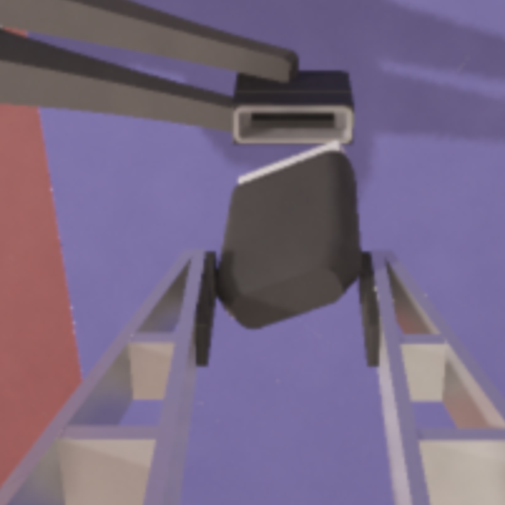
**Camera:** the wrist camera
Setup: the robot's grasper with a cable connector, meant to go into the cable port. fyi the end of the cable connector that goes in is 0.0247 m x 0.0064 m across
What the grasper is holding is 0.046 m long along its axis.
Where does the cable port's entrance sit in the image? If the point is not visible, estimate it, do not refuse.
(292, 125)
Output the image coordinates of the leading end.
(293, 170)
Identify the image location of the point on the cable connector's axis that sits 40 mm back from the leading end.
(287, 278)
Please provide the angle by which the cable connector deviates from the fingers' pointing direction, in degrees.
2°
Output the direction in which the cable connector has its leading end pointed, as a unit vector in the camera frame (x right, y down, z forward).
[0.04, -0.40, 0.92]
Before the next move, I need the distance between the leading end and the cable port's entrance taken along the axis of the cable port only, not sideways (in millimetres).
11.4 mm
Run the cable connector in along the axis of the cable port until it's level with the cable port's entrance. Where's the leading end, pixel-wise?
(293, 148)
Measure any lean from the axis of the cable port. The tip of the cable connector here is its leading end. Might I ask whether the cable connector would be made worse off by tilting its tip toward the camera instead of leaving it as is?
Yes
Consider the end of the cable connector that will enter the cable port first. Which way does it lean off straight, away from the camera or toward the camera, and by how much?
Toward the camera, 3°
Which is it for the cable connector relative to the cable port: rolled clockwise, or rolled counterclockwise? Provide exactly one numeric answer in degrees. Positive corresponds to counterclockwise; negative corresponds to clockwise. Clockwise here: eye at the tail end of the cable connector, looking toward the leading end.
24
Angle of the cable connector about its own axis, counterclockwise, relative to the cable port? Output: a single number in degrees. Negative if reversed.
24
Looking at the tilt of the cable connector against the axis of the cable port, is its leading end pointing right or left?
Right
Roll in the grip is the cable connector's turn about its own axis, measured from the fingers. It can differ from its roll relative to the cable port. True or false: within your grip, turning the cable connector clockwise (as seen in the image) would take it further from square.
False
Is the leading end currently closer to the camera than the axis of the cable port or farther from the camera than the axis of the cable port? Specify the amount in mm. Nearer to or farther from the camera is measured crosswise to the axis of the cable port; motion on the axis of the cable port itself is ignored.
Farther, 5.9 mm
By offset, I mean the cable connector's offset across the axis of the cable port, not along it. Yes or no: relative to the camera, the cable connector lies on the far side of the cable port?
Yes
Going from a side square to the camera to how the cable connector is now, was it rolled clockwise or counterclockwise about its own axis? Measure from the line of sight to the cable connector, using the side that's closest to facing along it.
Counterclockwise
